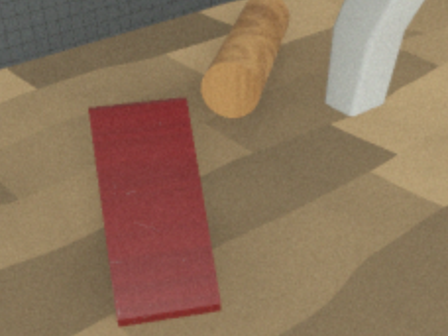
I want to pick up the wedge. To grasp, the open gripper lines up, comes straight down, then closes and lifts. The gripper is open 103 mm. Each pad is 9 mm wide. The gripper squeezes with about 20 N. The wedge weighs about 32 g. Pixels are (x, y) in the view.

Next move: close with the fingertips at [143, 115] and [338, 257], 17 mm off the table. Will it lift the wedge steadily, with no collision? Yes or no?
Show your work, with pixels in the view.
Way in: clear.
Between the pads: nothing. They close 3 mm to the side of it.
Answer: No
